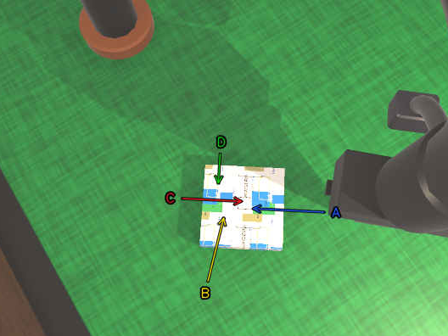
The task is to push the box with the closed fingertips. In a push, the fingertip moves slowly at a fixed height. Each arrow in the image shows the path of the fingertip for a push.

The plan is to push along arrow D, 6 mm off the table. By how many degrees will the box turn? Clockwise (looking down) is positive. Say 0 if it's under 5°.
-14
